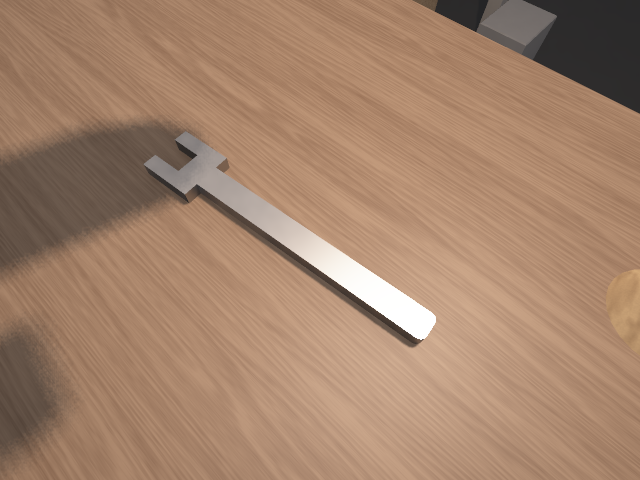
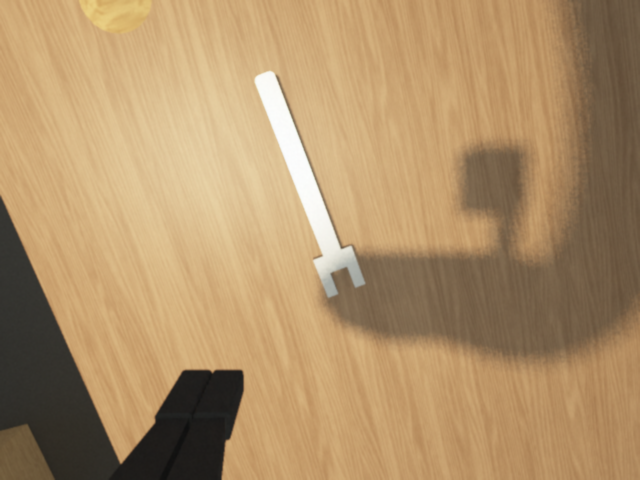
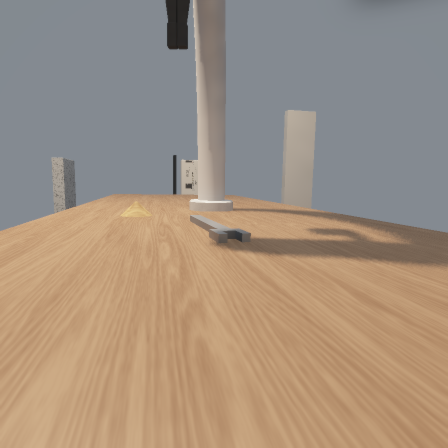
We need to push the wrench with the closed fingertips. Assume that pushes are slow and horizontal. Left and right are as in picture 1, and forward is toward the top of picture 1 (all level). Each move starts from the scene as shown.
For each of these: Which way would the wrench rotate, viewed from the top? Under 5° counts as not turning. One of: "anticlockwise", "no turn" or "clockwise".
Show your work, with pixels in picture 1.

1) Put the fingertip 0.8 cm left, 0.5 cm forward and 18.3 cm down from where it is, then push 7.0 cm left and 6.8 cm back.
Center of mass: [270, 223]
Path: [272, 141] to [128, 238]
Looking along the push, its line passes 4.3 cm right of the center of mass.
Pushing on the right turns it counterclockwise.
Answer: anticlockwise

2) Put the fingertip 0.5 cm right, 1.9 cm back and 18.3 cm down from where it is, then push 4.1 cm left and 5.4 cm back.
Center of mass: [270, 223]
Path: [292, 172] to [208, 255]
Looking along the push, its line passes 1.2 cm right of the center of mass.
Pushing on the right turns it counterclockwise.
Answer: anticlockwise

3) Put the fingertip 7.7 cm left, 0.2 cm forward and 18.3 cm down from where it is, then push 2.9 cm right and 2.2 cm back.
Center of mass: [270, 223]
Path: [156, 143] to [198, 172]
Looking along the push, its line passes 0.1 cm left of the center of mass.
That leaves almost no lever to turn it.
Answer: no turn
